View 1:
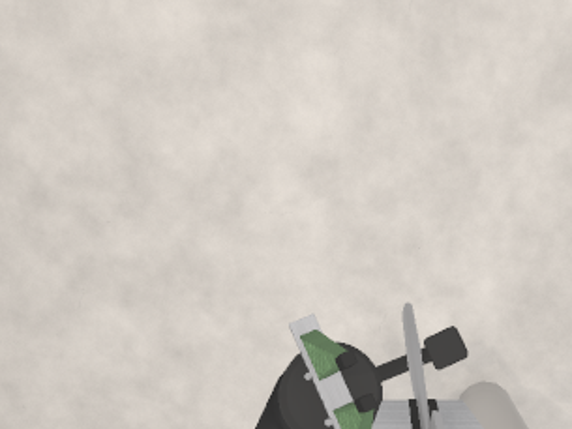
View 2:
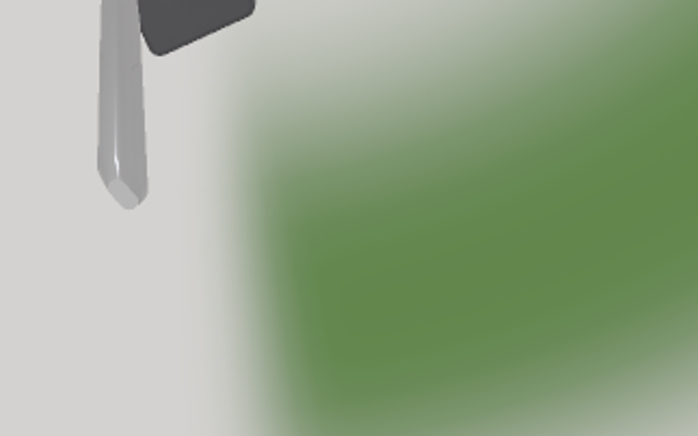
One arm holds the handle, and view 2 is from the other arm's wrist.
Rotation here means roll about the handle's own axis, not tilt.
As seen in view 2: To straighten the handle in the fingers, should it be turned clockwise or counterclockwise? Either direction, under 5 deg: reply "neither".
clockwise
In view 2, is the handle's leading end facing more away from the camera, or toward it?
toward
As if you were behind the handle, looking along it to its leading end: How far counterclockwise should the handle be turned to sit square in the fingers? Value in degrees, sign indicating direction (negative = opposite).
12
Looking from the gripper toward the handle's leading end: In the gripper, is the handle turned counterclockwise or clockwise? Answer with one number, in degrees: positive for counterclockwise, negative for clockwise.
-12
